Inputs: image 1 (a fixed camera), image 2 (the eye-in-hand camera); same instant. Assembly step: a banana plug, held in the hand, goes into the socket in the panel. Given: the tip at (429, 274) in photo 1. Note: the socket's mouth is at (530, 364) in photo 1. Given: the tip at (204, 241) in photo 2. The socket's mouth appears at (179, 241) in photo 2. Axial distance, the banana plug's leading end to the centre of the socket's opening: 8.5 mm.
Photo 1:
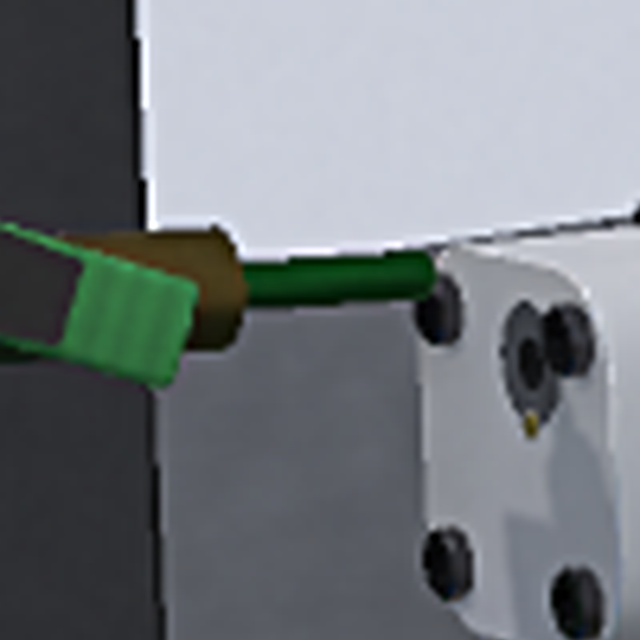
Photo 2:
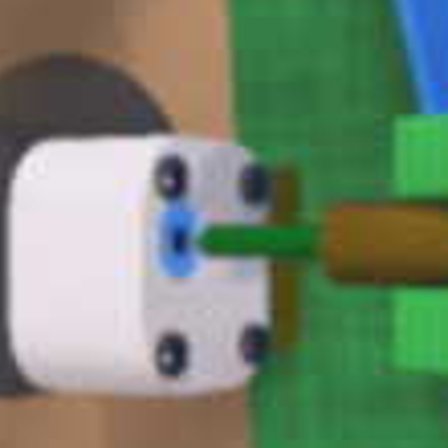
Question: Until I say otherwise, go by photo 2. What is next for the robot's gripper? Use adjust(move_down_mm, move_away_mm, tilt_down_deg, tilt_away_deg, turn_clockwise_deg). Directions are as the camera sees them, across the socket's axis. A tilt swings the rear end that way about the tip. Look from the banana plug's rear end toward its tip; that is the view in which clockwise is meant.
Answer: adjust(0.0, 7.9, -1, 2, 0)
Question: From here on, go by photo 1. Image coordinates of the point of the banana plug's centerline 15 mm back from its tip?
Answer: (254, 285)
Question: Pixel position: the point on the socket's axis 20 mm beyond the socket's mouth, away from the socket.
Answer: (300, 389)
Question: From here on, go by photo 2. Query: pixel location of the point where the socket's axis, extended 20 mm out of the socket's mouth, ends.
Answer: (322, 240)
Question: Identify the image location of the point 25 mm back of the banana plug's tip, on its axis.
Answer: (396, 243)
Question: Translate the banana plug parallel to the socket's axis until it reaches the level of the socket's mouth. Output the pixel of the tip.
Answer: (144, 241)
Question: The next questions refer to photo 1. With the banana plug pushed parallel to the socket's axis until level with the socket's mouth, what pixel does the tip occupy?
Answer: (526, 264)
